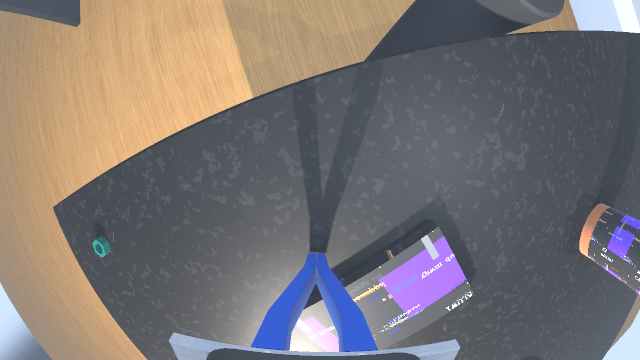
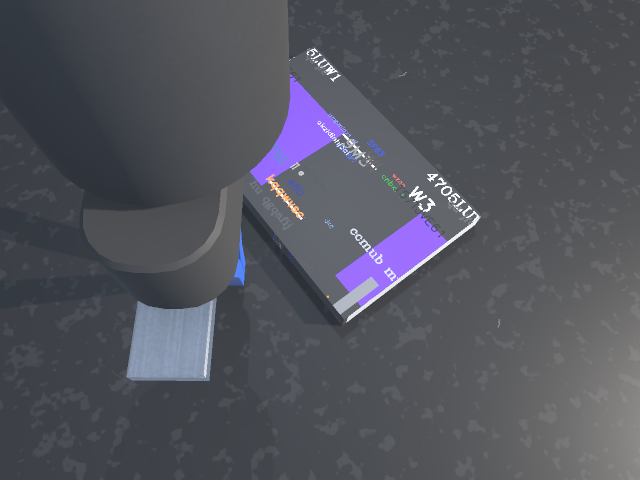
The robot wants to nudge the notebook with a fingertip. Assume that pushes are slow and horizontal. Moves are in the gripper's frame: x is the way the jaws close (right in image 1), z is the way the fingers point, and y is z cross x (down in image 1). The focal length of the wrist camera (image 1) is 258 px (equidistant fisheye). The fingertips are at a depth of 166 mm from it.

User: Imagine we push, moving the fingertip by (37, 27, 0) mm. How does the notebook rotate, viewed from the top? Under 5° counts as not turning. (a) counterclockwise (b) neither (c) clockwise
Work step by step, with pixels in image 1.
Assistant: The push goes from (316, 261) to (366, 292).
In image 1, it goes mostly right.
The center of mass is at (385, 306).
The push's line passes through the center of mass.
Pushing right, through the center of mass, slides it with almost no turn.
Answer: b
